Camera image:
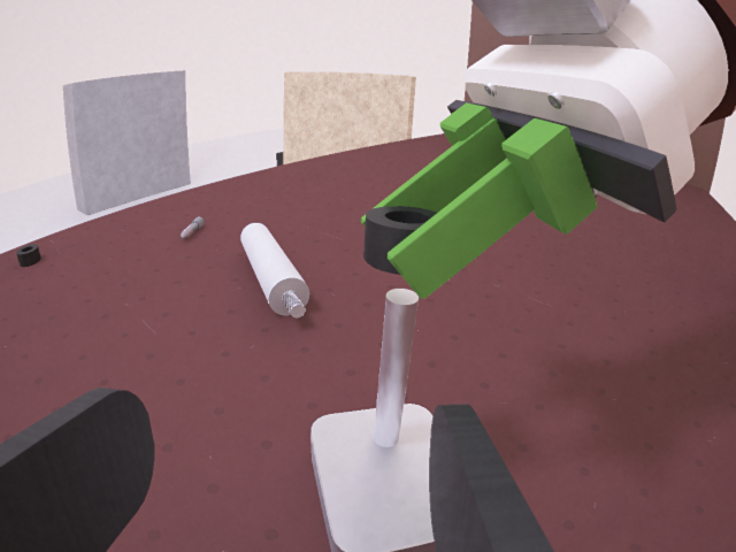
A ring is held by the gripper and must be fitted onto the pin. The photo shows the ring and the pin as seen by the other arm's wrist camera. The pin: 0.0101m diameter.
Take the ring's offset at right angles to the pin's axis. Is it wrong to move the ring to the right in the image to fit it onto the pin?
No
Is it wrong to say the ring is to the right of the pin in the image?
Yes
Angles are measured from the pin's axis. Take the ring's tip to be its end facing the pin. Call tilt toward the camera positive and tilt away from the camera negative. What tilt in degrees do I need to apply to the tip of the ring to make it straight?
-3°
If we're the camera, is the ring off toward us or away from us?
away from us
